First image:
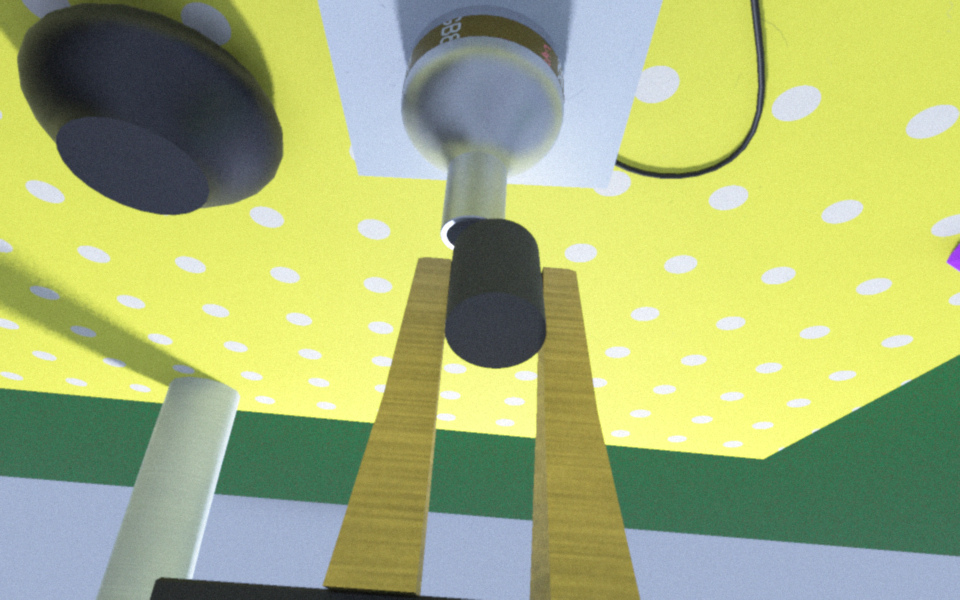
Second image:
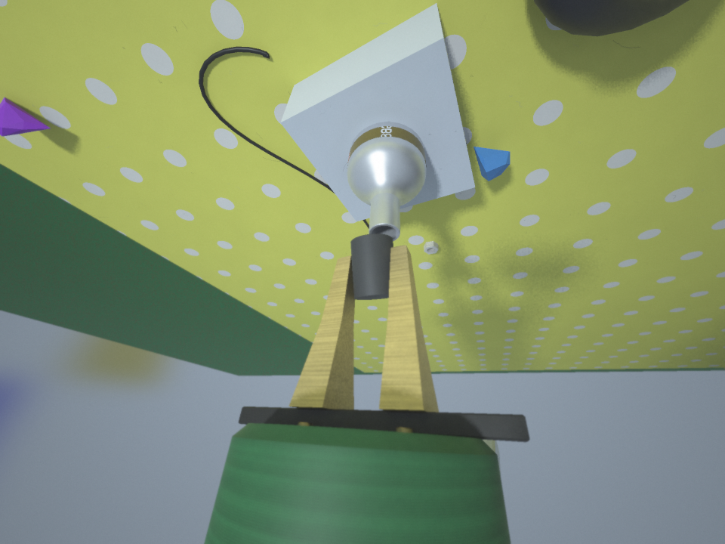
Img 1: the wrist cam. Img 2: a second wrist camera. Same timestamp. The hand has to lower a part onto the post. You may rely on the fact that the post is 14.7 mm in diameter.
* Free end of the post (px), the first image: (472, 236)
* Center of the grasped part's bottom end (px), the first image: (495, 255)
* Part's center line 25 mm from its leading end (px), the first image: (495, 327)
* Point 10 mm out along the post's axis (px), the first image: (469, 273)
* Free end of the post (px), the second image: (384, 234)
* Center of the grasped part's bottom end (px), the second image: (371, 240)
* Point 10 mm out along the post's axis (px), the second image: (383, 251)
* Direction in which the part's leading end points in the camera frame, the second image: [-0.08, -0.98, 0.21]
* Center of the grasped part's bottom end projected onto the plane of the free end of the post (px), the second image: (371, 234)
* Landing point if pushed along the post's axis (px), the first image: (496, 242)
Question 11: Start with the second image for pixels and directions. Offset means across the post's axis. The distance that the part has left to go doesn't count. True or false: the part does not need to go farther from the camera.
True
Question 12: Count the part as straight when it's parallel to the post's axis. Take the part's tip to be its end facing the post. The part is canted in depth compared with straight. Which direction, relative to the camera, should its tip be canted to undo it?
Away from the camera
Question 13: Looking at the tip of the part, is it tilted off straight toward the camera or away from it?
Toward
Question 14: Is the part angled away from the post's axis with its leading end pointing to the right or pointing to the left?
Left
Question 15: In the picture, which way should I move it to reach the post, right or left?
right
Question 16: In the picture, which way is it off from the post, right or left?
left
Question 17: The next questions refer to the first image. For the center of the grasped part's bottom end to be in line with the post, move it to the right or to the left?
Left
